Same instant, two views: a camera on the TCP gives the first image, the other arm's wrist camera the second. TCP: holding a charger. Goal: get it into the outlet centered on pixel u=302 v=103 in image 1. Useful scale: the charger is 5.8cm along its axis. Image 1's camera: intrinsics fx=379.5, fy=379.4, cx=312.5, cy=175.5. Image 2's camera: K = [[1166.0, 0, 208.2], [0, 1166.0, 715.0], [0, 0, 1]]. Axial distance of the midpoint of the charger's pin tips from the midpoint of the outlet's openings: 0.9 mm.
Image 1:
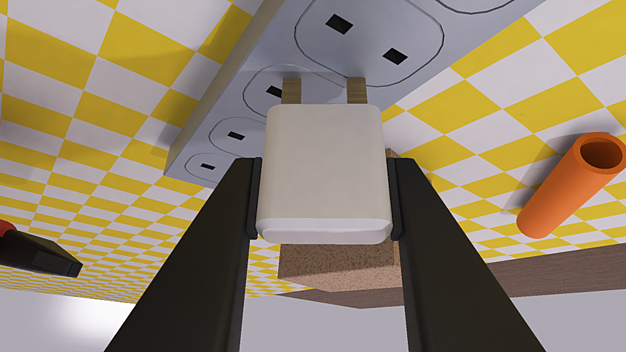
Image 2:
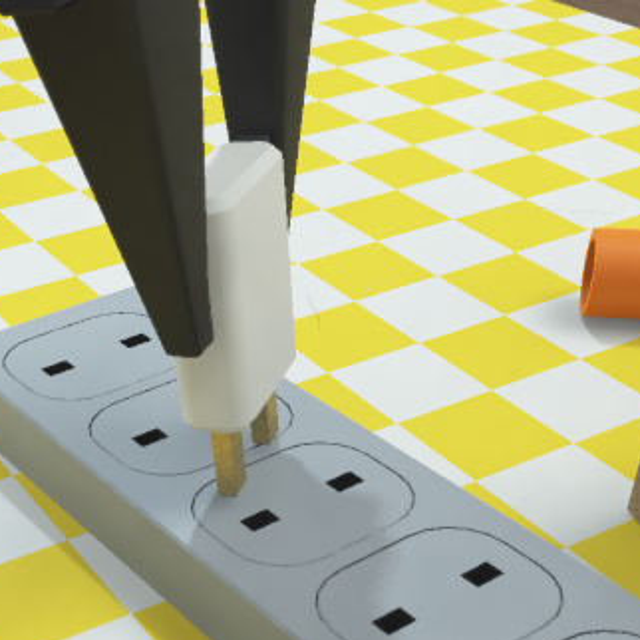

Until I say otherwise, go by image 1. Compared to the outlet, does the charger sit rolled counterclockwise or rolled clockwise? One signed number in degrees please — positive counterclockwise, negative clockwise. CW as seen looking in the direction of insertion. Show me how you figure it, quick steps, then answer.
Across its tip, its midline runs from [283, 81] to [364, 81]
Matched to the outlet, that would run from [288, 63] to [356, 97]
So it's rolled about 34° counterclockwise
So: +34

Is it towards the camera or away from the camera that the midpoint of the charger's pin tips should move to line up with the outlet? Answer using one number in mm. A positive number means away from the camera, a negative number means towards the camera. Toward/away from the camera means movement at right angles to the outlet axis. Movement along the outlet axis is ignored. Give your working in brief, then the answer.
Image 1: tip at [324, 81], outlet at [302, 103]
Image 2: tip at [249, 463], outlet at [303, 500]
Let g be the gap along the axis, d the offset away from image 1's camera, and s the offset to the right in image 1
s ≈ 7.4 mm
In image 1 it looks -8.1 mm out along the axis: 0.81 g + 0.59 d - 0.02 s = -8.1
In image 2 it looks -11.4 mm across the axis (right is positive): 0.94 d + 0.33 s = -11.4
Solving: g = 0.9 mm, d = -14.7 mm
So: +14.7

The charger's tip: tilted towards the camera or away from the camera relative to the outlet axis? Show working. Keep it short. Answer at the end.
Tip at [324, 81]
50 mm back along its center line: [323, 209]
If it were straight, that would be at [316, 217]
The difference has a component of 6.9 px towards the camera
At about 1.21 px/mm, that's 6.9 / 1.21 = 5.7 mm
Its rear end leans asin(5.7 / 50) = 7° that way, so its tip points away from the camera
So: Away

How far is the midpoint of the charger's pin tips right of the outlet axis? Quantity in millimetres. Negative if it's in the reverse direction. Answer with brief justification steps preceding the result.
Tip at [324, 81], outlet at [302, 103]
Gap along the axis ≈ 0.9 mm
Pushed straight in, it lands at [324, 79]
Its miss has a component of 20.3 px right
Scale that way ≈ 2.73 px/mm
Offset = 20.3 / 2.73 = 7.4 mm
So: +7.4
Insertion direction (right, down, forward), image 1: [0.06, -0.90, 0.43]
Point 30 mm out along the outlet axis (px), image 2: [308, 363]
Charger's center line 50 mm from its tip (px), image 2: [224, 215]
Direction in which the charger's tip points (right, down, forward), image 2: [0.11, 0.76, 0.64]
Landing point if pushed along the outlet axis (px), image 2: [249, 466]

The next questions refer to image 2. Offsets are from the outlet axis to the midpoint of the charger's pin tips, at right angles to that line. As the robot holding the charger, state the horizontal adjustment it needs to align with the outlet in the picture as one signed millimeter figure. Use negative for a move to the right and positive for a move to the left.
-11.1 mm

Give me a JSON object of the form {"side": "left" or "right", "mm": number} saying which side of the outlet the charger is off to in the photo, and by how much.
{"side": "left", "mm": 11.1}
